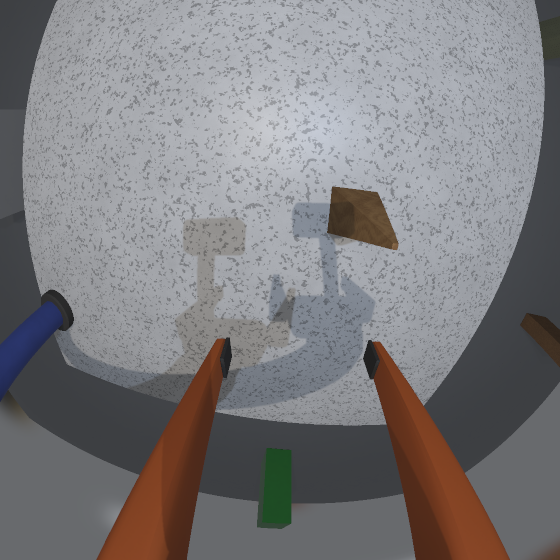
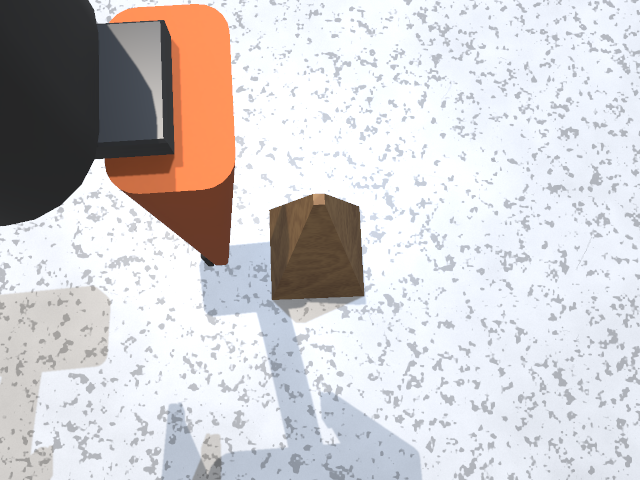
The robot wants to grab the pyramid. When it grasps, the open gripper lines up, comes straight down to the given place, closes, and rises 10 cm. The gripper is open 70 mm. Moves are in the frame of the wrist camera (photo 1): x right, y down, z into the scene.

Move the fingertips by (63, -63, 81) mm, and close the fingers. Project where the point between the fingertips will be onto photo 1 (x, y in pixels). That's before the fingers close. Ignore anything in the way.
(365, 247)

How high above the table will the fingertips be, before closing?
104 mm

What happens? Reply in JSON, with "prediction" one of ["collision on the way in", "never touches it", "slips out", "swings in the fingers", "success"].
{"prediction": "success"}

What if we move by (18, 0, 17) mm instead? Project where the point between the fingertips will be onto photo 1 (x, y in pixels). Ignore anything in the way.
(327, 340)

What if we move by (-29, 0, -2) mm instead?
(241, 351)

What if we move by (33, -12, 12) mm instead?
(355, 321)

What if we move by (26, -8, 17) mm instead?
(341, 327)

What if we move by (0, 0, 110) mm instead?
(290, 317)

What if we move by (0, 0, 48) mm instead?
(294, 330)

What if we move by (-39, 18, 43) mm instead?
(237, 356)

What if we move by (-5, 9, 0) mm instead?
(290, 365)
